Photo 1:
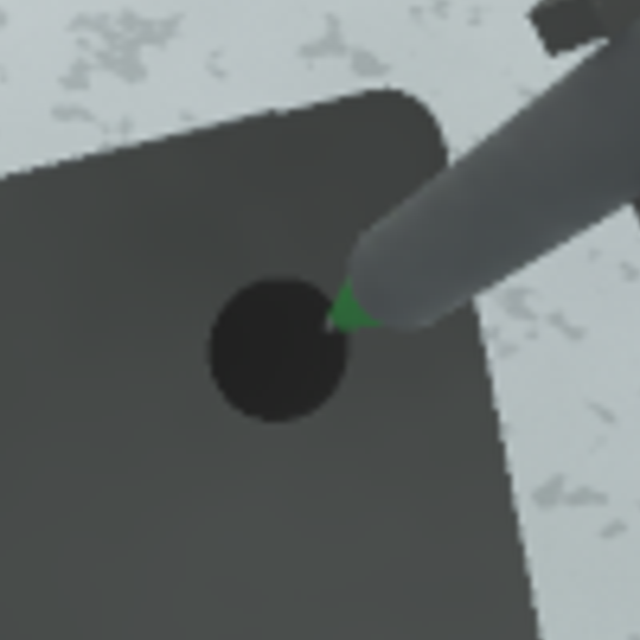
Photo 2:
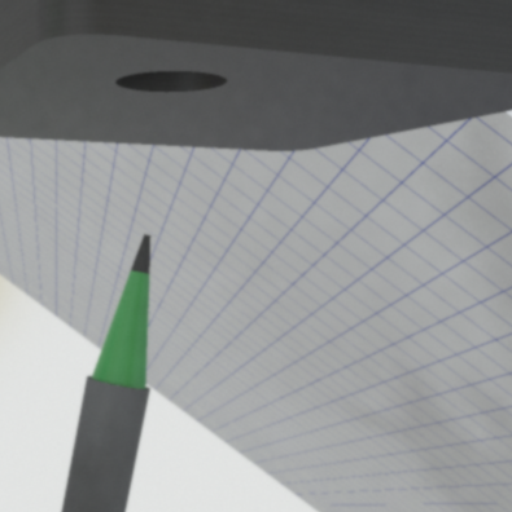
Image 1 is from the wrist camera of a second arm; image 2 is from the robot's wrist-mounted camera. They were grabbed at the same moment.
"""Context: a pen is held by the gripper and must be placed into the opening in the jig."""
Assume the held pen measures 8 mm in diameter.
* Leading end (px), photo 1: (328, 326)
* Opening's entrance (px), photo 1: (278, 349)
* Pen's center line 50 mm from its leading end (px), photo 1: (599, 138)
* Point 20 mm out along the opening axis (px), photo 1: (371, 342)
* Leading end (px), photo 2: (147, 234)
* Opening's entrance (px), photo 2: (171, 82)
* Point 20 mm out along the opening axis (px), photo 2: (168, 260)
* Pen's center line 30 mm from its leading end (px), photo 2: (100, 475)
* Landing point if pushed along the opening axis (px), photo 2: (148, 83)
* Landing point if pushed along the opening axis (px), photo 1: (253, 333)
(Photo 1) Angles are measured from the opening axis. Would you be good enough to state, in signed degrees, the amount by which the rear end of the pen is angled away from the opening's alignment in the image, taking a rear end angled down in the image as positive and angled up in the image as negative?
-10°
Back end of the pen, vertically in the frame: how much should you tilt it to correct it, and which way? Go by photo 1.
10°, down
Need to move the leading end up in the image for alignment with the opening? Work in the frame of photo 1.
No
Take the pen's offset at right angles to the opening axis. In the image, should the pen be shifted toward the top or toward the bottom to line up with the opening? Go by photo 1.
Toward the bottom
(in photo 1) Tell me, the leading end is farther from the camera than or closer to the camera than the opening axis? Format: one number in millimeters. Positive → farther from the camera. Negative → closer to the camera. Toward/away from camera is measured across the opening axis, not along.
-2
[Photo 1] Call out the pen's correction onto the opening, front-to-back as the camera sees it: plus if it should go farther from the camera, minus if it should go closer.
+2 mm
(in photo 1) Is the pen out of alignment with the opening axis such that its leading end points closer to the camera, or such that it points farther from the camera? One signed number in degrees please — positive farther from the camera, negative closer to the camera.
4
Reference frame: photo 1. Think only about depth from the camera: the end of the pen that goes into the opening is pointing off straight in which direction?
Away from the camera
